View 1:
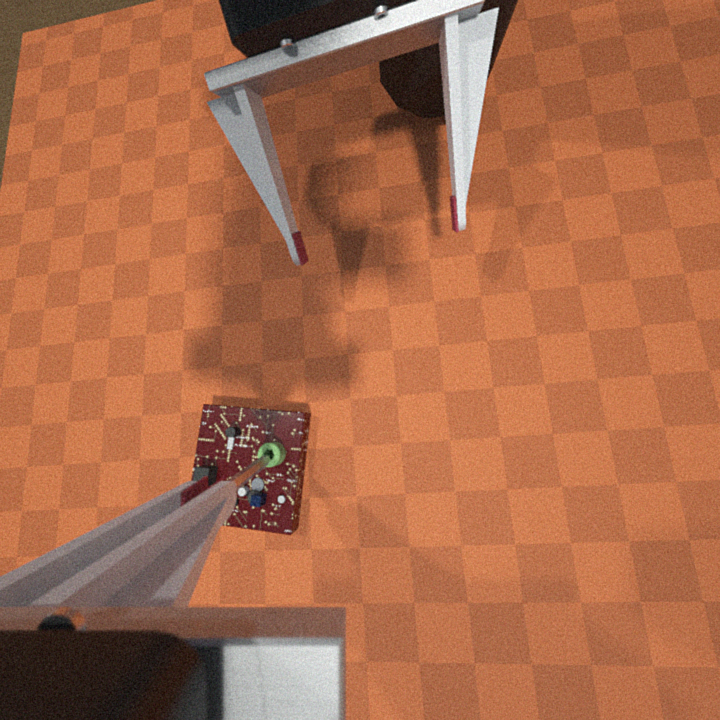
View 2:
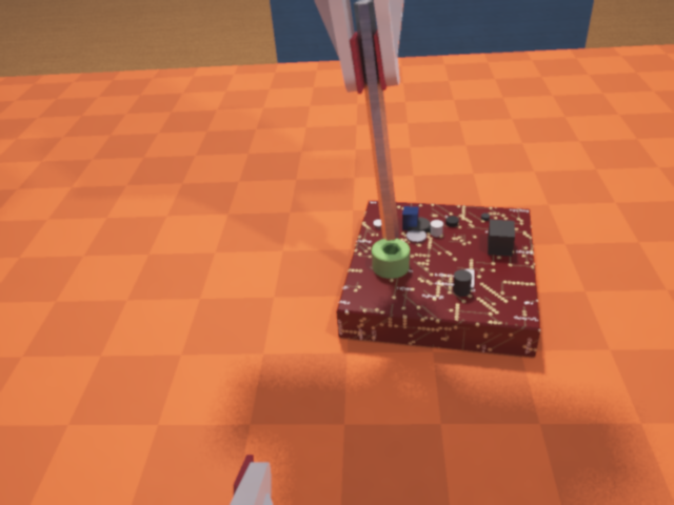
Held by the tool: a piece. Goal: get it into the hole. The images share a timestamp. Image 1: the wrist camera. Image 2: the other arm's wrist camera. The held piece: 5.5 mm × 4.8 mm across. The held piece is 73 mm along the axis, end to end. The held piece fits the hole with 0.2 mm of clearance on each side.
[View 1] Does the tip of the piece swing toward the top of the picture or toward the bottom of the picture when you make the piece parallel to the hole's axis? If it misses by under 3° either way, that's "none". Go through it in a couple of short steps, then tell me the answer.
Tip at x=265, y=459
30 mm back along its center line: x=240, y=478
If it were straight, that would be at x=233, y=468
The difference has a component of 11.9 px toward the bottom of the picture
At about 2.46 px/mm, that's 11.9 / 2.46 = 4.8 mm
Its back end leans asin(4.8 / 30) = 9° that way, so its tip points toward the top of the picture
So: down

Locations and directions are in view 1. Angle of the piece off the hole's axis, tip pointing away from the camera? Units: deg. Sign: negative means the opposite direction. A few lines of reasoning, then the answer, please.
Tip at x=265, y=459
30 mm back along its center line: x=240, y=478
If it were straight, that would be at x=233, y=468
The difference has a component of 4.3 px nearer to the camera
At about 2.29 px/mm, that's 4.3 / 2.29 = 1.9 mm
Its back end leans asin(1.9 / 30) = 4° that way, so its tip points further from the camera
So: 4

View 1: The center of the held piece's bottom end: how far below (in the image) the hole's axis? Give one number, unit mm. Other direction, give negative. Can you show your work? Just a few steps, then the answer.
Tip at x=265, y=459, hole at x=268, y=455
Gap along the axis ≈ 2.9 mm
Pushed straight in, it lands at x=268, y=459
Its miss has a component of 4.0 px toward the bottom of the picture
Scale that way ≈ 1.96 px/mm
Offset = 4.0 / 1.96 = 2.0 mm
So: 2.0

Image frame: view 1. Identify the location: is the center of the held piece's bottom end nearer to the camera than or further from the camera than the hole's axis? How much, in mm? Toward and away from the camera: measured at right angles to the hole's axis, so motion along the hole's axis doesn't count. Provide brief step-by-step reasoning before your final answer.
View 1: tip at x=265, y=459, hole at x=268, y=455
View 2: tip at x=391, y=237, hole at x=390, y=248
Let g be the gap along the axis, d the offset away from view 1's camera, and s the offset downward in view 1
s ≈ 2.0 mm
In view 1 it looks 1.8 mm out along the axis: 0.42 g + 0.91 d - 0.01 s = 1.8
In view 2 it looks 3.6 mm out along the axis: 0.79 g + 0.12 d + 0.6 s = 3.6
Solving: g = 2.9 mm, d = 0.6 mm
So: 0.6 mm further
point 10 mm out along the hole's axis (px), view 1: x=259, y=457
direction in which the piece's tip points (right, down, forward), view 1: [0.03, 0.02, 1.00]
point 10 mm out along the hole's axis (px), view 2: x=390, y=223
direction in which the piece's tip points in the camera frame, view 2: [0.15, 0.86, 0.48]
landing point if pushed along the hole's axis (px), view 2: x=391, y=244
